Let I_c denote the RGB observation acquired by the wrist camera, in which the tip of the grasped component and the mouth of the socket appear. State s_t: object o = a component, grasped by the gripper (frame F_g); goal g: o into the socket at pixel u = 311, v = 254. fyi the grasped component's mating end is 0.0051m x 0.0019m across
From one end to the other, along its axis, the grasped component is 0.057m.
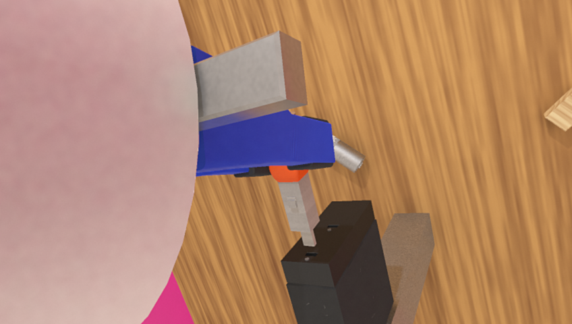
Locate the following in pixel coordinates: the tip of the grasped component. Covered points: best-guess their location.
(310, 244)

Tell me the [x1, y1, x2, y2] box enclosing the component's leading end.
[303, 242, 316, 246]

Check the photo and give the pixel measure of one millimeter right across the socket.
2.2

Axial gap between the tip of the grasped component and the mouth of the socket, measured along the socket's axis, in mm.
11.1 mm

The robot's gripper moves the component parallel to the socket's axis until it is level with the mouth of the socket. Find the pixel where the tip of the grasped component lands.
(316, 267)

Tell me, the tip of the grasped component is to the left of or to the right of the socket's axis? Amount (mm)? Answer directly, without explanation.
Right, 0.7 mm

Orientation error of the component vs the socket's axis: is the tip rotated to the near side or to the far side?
Far side

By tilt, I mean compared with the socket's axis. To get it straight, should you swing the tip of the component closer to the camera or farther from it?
closer

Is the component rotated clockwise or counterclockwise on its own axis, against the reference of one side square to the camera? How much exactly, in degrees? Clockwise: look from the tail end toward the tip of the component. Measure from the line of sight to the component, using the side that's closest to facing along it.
Can't tell exactly from this view: somewhere between 45° clockwise and 6° clockwise. I'd look again from closer, or from another side.

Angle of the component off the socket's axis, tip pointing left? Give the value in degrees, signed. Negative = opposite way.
1

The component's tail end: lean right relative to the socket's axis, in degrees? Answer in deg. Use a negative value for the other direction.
1

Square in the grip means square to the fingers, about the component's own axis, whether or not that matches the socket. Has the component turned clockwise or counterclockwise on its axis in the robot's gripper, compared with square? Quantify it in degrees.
Unclear from this view: somewhere between 18° clockwise and 22° counterclockwise. A closer look or another angle would help.

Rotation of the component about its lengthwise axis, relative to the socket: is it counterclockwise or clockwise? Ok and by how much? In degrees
Unclear from this view: somewhere between 20° clockwise and 20° counterclockwise. I'd look again from closer, or from another side.

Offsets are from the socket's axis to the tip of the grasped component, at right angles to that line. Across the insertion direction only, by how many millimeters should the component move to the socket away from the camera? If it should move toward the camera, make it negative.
+11.9 mm

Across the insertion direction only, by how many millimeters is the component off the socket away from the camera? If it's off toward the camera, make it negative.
-11.9 mm
